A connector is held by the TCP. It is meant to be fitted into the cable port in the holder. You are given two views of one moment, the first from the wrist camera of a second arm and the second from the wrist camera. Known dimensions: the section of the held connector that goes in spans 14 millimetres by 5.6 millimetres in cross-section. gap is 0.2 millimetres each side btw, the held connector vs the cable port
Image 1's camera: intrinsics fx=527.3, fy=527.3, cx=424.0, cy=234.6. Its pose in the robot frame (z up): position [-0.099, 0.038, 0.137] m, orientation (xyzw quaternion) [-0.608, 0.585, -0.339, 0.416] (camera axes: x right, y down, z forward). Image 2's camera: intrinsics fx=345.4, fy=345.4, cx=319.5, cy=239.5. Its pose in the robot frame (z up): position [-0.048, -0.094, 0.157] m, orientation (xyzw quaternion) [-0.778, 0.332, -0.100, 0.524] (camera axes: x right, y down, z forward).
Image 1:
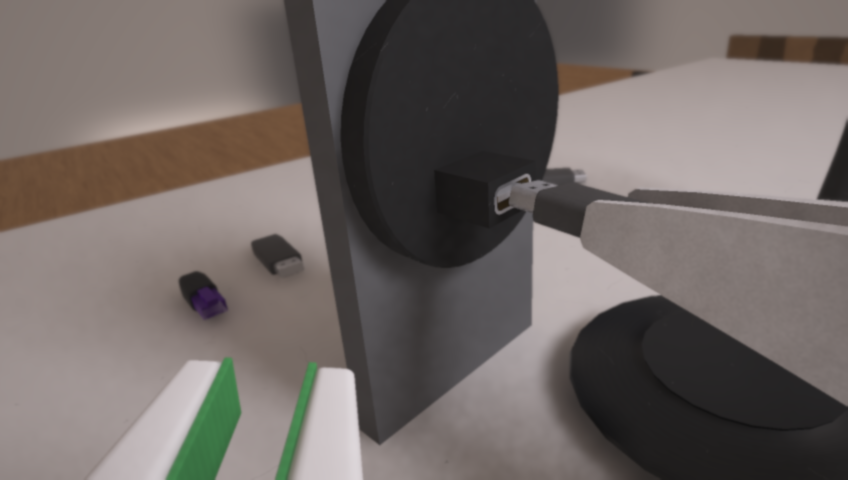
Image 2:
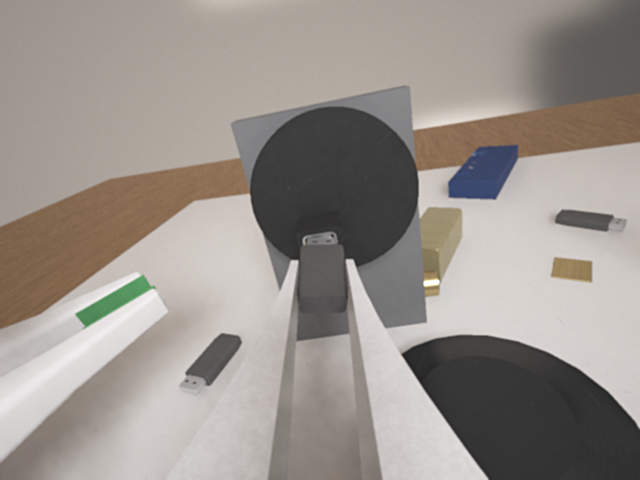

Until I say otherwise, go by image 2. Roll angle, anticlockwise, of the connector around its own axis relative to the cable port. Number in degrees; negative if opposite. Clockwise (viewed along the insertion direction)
-10

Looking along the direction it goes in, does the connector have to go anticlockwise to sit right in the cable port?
Yes

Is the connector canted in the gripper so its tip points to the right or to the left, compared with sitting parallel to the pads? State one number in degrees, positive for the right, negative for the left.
0

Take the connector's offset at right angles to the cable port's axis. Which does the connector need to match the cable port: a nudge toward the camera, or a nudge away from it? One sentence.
It needs a nudge away from the camera.

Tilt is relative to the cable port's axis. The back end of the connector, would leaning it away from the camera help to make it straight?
No

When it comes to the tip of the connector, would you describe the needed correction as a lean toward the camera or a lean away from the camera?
Away

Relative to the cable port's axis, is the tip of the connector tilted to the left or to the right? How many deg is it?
Left, 1 degree
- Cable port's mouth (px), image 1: [513, 193]
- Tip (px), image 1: [524, 192]
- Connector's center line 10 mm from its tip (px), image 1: [557, 202]
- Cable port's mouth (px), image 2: [320, 241]
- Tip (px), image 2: [321, 242]
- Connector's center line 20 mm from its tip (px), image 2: [322, 266]
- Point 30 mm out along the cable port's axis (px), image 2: [319, 274]
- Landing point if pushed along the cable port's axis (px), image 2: [321, 239]
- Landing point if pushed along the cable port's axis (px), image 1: [515, 190]

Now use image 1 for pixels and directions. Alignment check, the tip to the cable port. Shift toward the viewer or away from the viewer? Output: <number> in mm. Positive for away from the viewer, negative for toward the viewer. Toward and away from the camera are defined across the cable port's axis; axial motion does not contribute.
-0.7
